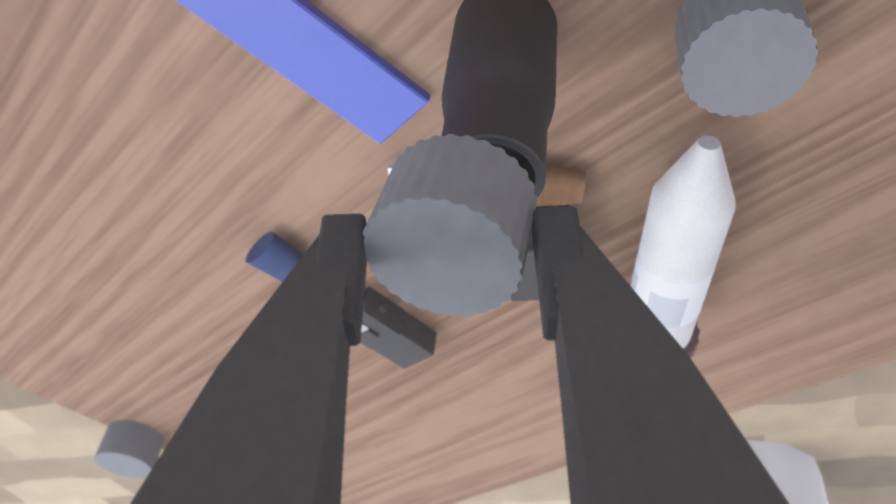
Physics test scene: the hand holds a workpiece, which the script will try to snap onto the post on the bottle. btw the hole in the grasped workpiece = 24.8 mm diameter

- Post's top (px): [490, 178]
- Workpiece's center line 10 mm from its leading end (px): [451, 229]
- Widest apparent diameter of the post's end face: 106 px
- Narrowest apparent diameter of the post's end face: 77 px
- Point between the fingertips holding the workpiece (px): [449, 223]
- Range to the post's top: 16.5 cm
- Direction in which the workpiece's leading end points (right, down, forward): [0.23, -0.69, 0.69]
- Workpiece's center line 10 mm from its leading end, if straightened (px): [457, 232]
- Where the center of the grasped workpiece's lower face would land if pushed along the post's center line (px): [467, 160]

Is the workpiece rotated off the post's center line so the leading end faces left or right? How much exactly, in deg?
7° right

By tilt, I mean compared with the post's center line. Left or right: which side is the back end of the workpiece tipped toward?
Left

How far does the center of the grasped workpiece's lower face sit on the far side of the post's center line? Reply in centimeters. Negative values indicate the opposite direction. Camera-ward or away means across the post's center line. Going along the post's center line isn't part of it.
-0.44

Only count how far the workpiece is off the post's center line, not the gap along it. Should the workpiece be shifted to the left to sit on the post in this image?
No

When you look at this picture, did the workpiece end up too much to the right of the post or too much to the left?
left

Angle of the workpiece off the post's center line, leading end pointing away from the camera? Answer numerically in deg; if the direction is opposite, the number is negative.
4

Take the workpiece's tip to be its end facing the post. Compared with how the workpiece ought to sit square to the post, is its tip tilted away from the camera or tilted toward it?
Away from the camera
